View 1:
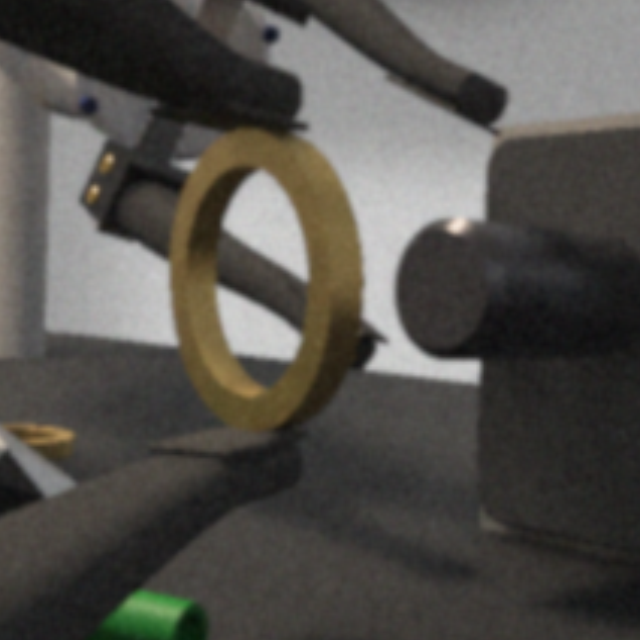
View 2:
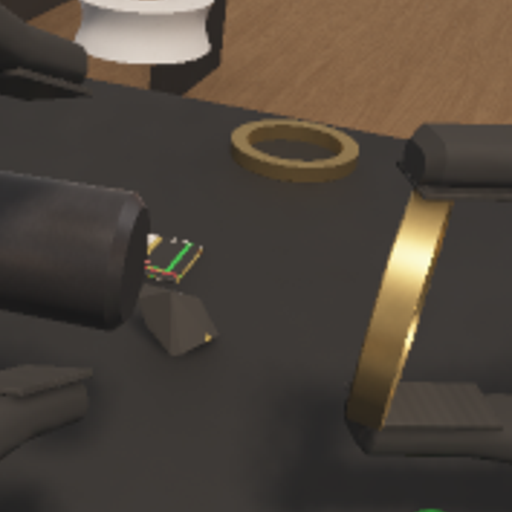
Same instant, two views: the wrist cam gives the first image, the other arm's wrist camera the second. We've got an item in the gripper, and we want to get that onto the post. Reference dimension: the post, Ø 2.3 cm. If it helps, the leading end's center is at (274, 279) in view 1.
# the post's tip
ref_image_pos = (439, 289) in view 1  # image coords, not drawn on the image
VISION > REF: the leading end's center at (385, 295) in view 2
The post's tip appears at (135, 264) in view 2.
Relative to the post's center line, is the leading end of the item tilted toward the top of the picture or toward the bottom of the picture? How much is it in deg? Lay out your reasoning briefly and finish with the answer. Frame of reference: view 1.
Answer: Leading end at (274, 279)
10 mm back along its center line: (210, 281)
If it were straight, that would be at (216, 277)
The difference has a component of 4.7 px toward the bottom of the picture
At about 7.74 px/mm, that's 4.7 / 7.74 = 0.6 mm
Its tail end leans asin(0.6 / 10) = 3° that way, so its leading end points toward the top of the picture
Final answer: up, 3°
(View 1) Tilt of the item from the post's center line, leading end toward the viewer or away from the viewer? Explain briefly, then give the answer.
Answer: If it were straight, the item would be seen about 48° from end-on
It's seen about 56° from end-on
Its tail end leans 56 - 48 = 8° away from the viewer, so its leading end points toward the viewer
Final answer: toward
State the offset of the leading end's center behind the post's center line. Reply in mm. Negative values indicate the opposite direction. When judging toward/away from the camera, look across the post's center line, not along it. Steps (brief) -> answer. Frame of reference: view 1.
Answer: View 1: leading end at (274, 279), post at (439, 289)
View 2: leading end at (385, 295), post at (135, 264)
Let g be the gap along the axis, d the offset away from view 1's camera, and s the offset downward in view 1
s ≈ -0.3 mm
In view 1 it looks 22.0 mm out along the axis: 0.64 g + 0.77 d = 22.0
In view 2 it looks 38.5 mm out along the axis: 0.98 g - 0.16 d + 0.09 s = 38.5
Solving: g = 38.7 mm, d = -3.6 mm
Final answer: -3.6
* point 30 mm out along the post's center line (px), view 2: (325, 297)
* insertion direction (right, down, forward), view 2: [-0.95, -0.17, 0.28]
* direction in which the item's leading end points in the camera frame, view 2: [-0.89, -0.28, 0.37]
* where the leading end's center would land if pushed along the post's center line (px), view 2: (140, 253)
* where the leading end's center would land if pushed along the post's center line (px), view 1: (456, 287)
